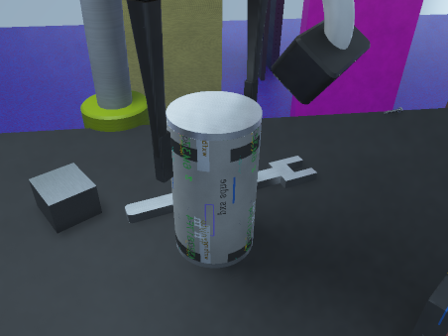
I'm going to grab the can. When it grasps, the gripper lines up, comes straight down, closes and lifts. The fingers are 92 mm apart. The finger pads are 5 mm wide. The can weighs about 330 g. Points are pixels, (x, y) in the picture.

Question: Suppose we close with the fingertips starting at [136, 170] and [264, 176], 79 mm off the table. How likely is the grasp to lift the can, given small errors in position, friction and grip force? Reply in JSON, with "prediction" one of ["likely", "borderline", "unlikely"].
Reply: {"prediction": "borderline"}
